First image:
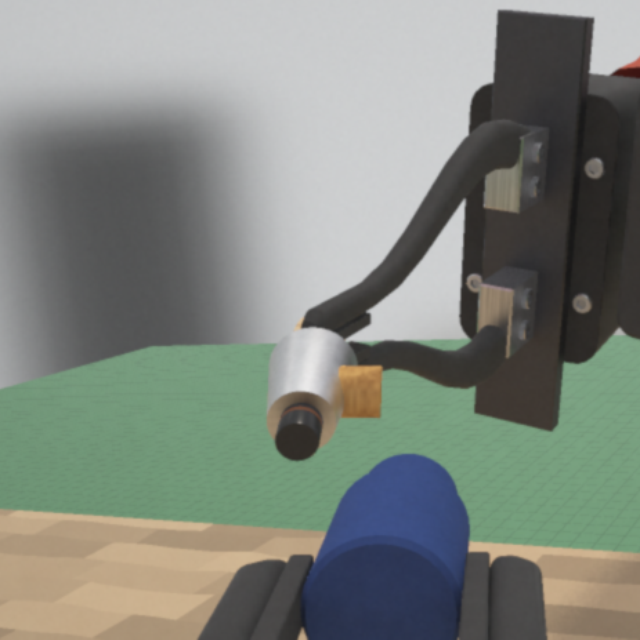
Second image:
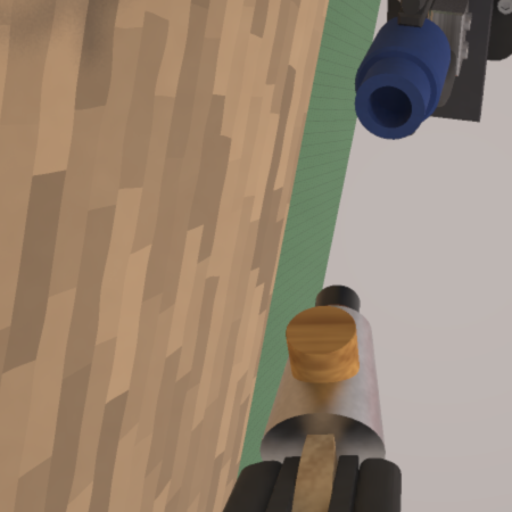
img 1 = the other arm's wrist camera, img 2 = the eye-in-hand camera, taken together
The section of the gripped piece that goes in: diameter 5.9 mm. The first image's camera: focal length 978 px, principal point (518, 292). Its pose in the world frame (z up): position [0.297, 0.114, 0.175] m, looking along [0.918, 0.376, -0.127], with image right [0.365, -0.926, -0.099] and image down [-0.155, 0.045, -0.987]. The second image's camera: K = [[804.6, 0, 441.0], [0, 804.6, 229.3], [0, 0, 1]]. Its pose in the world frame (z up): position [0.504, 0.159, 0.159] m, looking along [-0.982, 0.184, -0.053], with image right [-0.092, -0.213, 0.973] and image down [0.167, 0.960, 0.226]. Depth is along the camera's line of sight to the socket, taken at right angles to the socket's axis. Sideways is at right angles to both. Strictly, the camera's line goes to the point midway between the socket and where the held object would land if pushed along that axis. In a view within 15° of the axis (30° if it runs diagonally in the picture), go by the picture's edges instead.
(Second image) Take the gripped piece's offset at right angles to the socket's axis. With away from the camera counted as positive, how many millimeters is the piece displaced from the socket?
17.2 mm
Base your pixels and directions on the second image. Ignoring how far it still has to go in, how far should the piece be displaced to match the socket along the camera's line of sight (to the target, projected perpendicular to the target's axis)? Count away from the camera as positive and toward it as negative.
-17.2 mm
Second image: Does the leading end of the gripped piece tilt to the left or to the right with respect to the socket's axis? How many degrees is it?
10 degrees left
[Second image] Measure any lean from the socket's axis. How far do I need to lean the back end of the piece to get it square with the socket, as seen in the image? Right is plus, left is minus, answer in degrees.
-10°
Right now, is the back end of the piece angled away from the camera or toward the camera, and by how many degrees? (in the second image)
Away from the camera, 3 degrees
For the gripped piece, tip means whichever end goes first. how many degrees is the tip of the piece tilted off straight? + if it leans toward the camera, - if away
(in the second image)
+3°
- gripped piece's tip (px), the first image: (296, 442)
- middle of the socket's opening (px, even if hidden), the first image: (409, 500)
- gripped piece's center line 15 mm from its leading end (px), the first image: (307, 394)
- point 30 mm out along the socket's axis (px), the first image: (430, 414)
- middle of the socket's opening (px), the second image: (389, 107)
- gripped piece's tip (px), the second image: (338, 300)
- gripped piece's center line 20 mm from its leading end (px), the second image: (326, 420)
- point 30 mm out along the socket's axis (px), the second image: (347, 209)
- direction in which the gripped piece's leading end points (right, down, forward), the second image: [-0.03, -0.61, 0.79]
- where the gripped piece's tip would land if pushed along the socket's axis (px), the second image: (372, 205)
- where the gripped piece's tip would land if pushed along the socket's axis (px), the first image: (247, 521)
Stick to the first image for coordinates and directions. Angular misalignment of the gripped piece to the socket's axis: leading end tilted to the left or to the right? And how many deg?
8 degrees right
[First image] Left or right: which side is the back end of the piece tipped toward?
Left
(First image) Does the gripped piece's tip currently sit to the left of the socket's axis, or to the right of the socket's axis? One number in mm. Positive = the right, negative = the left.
-14.9
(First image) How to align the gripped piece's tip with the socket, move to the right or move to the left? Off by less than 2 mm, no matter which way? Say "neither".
right
